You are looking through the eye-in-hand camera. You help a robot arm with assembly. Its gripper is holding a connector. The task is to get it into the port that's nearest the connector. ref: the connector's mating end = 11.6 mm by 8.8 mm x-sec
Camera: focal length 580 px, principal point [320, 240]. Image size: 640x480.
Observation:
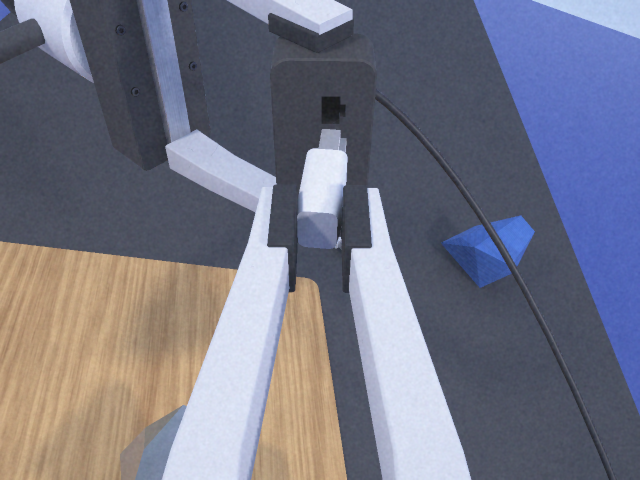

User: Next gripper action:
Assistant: Swing the connector's rear end 6° right, pivoting on its tip. Then slide it straight in.
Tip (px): [331, 142]
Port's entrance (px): [330, 110]
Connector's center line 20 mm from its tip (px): [325, 178]
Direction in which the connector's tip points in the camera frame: [0.11, -0.72, 0.69]
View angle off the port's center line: 32°
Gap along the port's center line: 21 mm
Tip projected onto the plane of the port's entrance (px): [330, 110]
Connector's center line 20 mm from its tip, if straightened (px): [331, 177]
